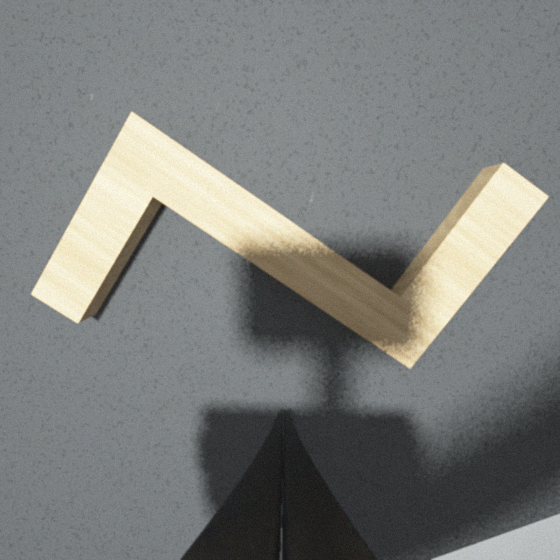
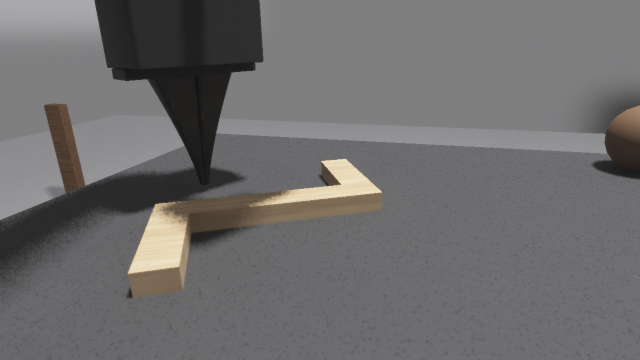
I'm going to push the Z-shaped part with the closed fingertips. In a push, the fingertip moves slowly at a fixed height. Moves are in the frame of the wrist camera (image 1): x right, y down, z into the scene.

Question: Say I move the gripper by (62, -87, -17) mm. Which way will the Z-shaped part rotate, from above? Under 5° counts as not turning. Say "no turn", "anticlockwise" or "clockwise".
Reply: anticlockwise

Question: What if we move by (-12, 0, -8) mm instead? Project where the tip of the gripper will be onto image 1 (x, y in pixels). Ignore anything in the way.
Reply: (253, 424)

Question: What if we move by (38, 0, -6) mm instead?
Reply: (382, 422)

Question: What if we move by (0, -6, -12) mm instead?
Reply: (284, 412)
